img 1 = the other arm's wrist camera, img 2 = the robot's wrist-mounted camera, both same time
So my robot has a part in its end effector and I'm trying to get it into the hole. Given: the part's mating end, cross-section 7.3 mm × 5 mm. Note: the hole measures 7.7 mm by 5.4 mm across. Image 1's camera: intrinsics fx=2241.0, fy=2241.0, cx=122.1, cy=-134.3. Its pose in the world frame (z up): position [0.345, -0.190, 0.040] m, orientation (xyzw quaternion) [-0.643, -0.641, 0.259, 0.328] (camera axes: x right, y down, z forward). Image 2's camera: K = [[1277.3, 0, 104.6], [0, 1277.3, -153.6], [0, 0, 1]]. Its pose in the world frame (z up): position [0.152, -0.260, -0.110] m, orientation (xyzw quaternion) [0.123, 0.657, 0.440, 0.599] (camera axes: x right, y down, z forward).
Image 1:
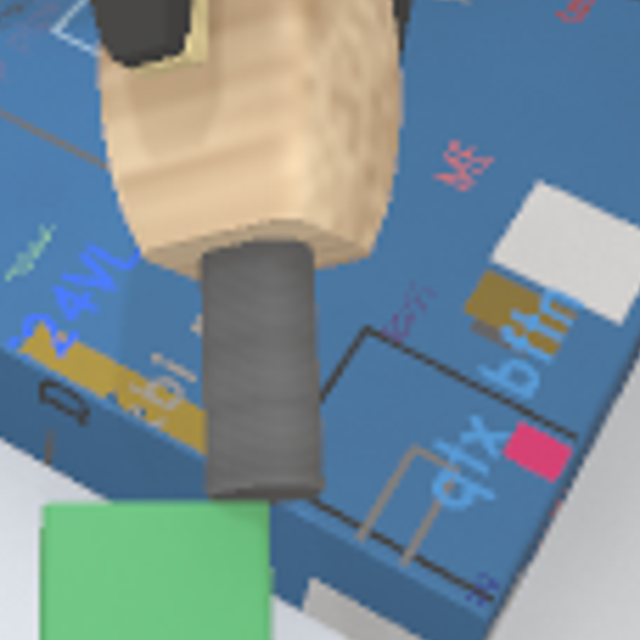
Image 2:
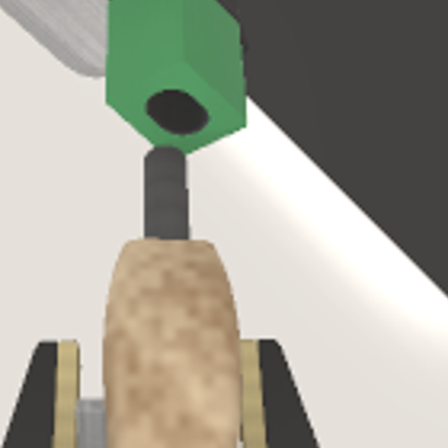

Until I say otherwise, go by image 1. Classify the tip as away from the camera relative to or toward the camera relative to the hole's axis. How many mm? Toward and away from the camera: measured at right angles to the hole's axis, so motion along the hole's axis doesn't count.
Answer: 6.1 mm toward
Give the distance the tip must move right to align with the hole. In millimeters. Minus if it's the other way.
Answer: -6.6
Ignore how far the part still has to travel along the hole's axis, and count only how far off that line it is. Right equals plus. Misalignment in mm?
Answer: 6.6 mm
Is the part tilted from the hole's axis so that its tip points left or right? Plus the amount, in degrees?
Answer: 0°
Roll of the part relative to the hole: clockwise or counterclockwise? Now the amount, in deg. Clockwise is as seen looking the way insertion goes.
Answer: 37° clockwise
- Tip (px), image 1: (265, 495)
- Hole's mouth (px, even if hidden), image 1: (154, 521)
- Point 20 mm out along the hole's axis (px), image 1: (150, 205)
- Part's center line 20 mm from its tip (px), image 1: (253, 168)
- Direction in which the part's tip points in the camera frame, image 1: [0.01, 0.89, -0.46]
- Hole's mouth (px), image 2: (177, 112)
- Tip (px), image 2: (165, 164)
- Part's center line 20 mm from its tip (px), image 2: (169, 318)
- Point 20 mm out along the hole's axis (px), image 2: (183, 266)
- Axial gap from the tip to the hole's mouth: 0.2 mm
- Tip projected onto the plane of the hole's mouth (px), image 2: (165, 163)
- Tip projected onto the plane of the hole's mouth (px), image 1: (265, 498)
